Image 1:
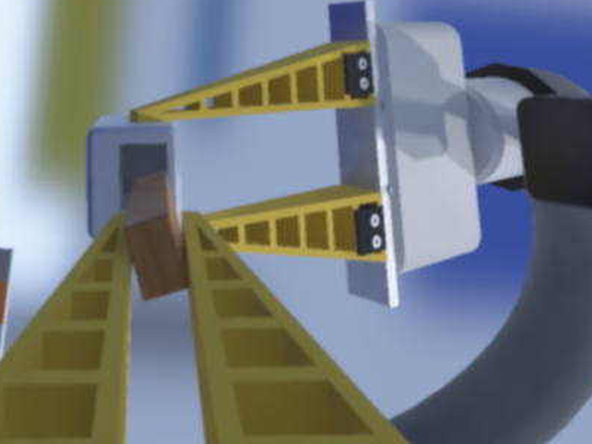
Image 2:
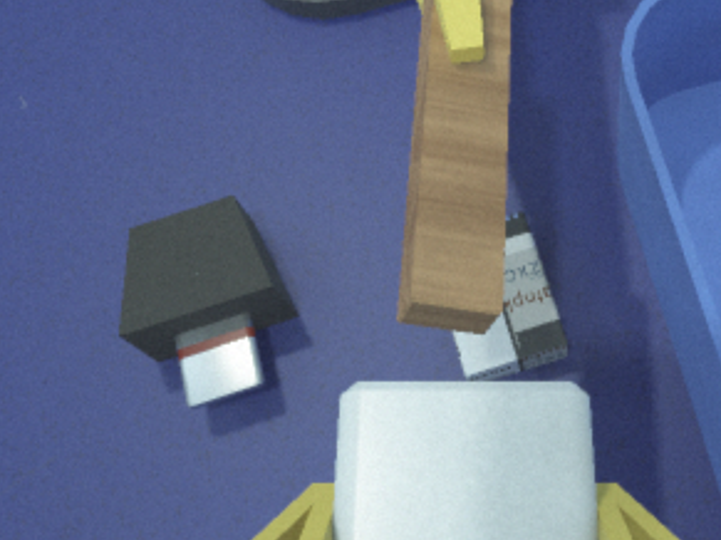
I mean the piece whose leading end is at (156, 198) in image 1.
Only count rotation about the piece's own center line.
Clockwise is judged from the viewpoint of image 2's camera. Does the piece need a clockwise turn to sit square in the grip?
No
